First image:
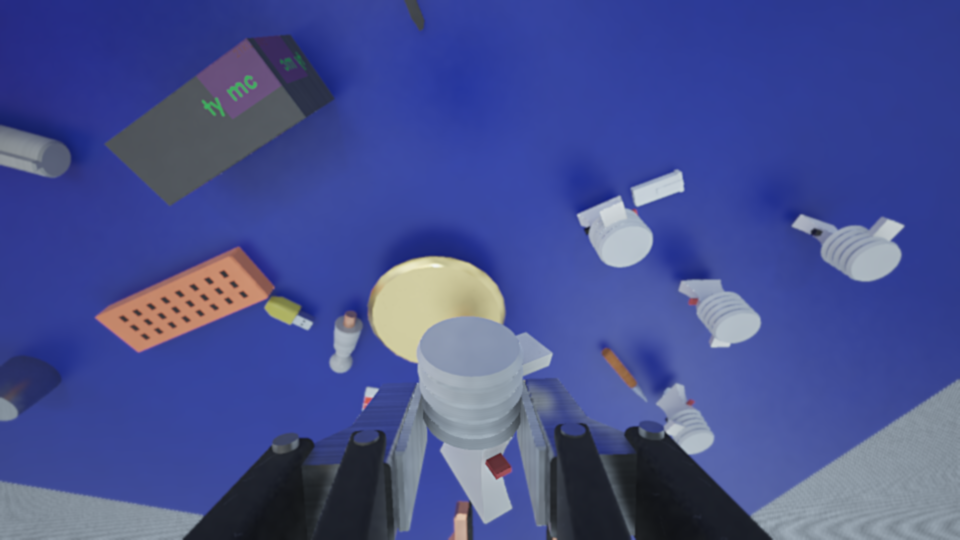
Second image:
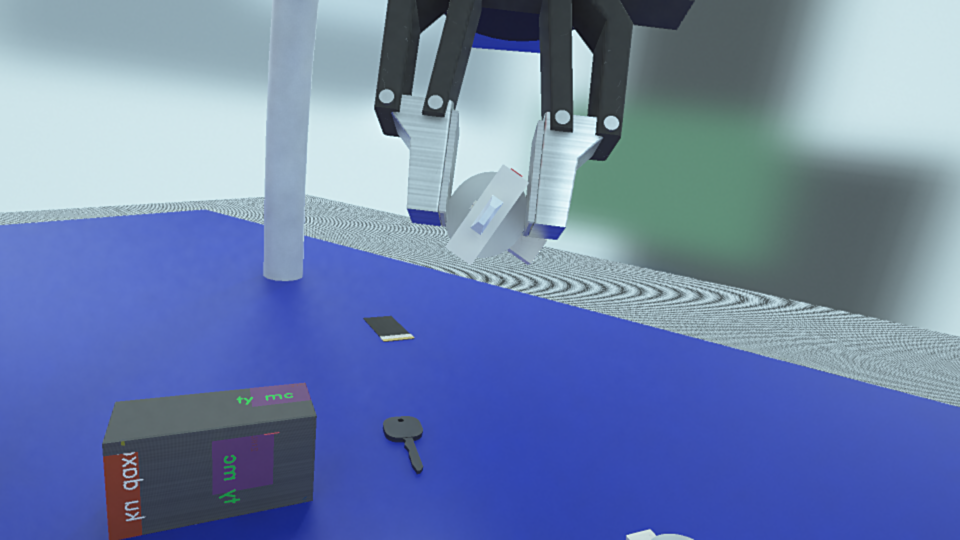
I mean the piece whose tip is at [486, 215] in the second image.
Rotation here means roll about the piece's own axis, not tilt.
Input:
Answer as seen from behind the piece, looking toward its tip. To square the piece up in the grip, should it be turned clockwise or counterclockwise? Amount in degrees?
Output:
Clockwise, 28.5°
